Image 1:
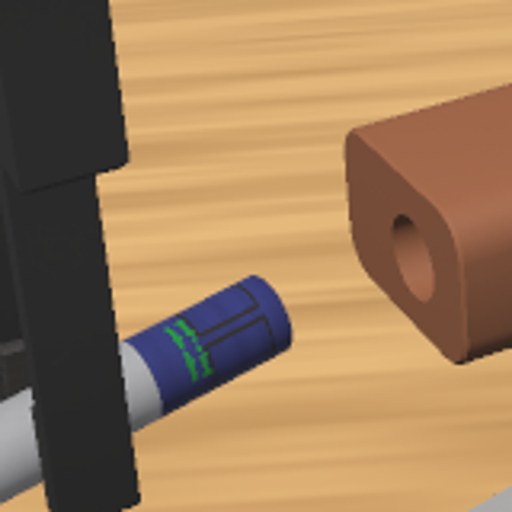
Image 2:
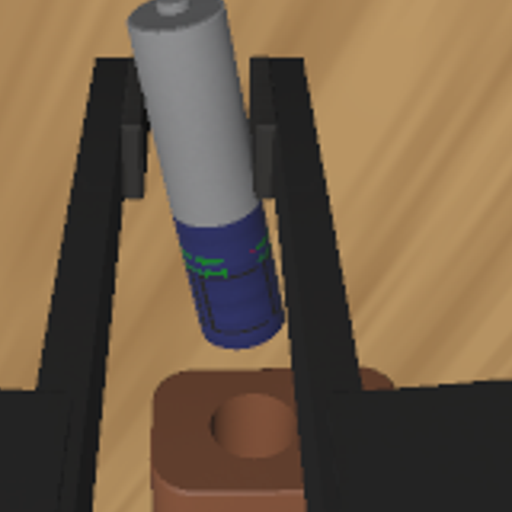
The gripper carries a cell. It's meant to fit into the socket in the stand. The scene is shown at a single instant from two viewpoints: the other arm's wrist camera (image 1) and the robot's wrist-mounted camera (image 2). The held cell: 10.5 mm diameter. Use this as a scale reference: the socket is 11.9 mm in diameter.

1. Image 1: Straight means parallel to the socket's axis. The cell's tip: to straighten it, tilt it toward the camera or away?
Toward, by 6.4°.
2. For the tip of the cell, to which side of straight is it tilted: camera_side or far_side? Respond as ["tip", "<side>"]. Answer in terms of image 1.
["tip", "far_side"]
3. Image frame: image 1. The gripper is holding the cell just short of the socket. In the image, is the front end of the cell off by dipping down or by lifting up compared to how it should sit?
up
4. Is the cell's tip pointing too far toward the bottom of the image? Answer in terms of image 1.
No
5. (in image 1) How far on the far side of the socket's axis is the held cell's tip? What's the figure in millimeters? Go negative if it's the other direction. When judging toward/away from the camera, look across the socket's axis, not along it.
-1.6
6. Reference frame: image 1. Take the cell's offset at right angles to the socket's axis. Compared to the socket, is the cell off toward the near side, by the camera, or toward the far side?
Toward the near side, 1.6 mm.
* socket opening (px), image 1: (412, 258)
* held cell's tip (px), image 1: (271, 311)
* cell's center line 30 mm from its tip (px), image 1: (63, 420)
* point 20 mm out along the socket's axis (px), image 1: (272, 302)
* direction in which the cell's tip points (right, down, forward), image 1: [0.80, -0.35, 0.48]
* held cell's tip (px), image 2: (243, 323)
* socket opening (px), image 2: (253, 425)
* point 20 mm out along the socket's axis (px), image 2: (259, 328)
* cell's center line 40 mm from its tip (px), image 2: (182, 43)
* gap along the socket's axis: 21.1 mm
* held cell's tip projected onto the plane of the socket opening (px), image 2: (239, 425)
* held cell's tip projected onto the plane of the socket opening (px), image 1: (419, 264)
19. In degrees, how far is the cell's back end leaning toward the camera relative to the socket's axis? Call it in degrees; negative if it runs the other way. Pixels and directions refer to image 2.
-3.3
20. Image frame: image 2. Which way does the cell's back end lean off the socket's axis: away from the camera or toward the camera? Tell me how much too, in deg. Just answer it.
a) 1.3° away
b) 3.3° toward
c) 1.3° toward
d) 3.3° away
d
